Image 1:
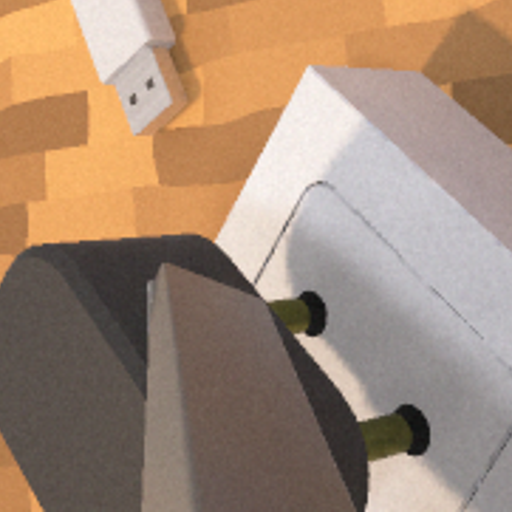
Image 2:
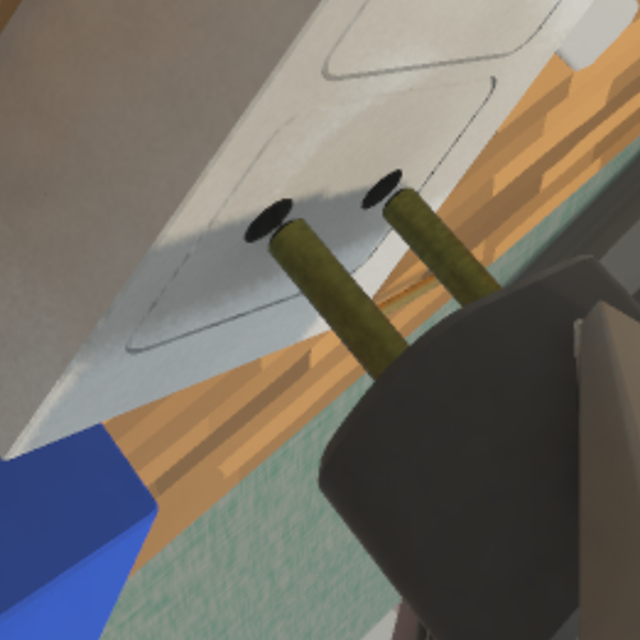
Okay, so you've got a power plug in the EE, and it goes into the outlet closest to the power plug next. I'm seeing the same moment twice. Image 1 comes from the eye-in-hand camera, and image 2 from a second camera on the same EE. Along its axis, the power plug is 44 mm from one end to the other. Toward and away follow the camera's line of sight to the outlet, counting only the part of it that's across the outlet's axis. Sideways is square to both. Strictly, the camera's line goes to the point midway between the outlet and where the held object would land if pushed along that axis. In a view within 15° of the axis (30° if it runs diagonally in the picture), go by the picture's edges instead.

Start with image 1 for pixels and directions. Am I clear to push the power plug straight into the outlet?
Yes. It's lined up and straight, so push it straight in.

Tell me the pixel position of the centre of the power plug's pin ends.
(346,371)

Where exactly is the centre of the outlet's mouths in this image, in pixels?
(358,369)

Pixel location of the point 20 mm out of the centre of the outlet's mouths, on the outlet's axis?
(249,391)

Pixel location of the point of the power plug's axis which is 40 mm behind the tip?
(100,420)

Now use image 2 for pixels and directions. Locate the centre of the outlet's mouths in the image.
(328,204)

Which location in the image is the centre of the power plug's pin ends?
(342,214)

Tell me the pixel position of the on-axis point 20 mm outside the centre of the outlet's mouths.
(457,353)

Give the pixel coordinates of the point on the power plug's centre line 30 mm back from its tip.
(543,448)

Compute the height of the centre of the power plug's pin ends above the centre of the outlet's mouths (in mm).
1.8 mm

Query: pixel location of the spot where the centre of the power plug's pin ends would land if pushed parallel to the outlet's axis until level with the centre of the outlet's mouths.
(331,201)

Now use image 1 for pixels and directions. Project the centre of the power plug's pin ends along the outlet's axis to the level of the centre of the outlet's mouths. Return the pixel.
(356,369)
